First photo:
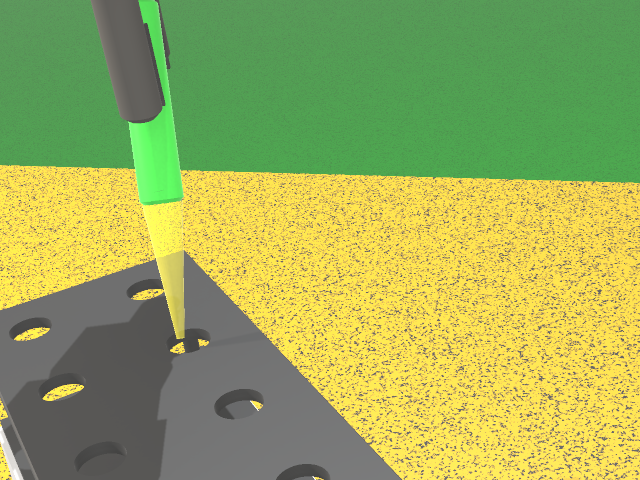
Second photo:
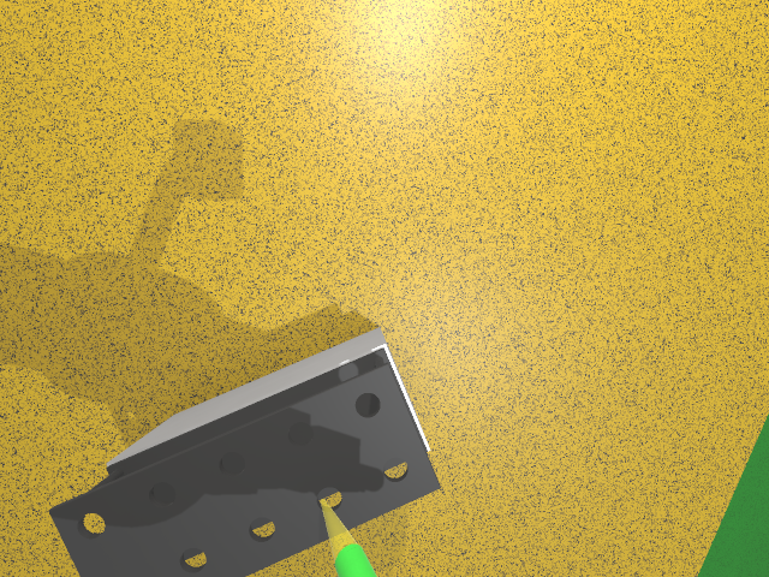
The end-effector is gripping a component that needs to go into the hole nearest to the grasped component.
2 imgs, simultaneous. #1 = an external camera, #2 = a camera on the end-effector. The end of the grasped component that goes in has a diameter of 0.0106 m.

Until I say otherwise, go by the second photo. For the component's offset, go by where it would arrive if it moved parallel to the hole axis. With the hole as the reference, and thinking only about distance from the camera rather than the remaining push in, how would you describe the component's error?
Closer to the camera than the target
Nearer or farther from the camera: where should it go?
farther
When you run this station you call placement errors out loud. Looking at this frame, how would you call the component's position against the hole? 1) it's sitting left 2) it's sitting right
1
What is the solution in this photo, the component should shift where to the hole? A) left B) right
B
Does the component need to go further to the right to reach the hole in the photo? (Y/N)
Y
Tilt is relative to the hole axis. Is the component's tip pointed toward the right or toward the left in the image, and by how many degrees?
Toward the left, 22°
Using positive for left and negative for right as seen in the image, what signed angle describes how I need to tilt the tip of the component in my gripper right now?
-22°
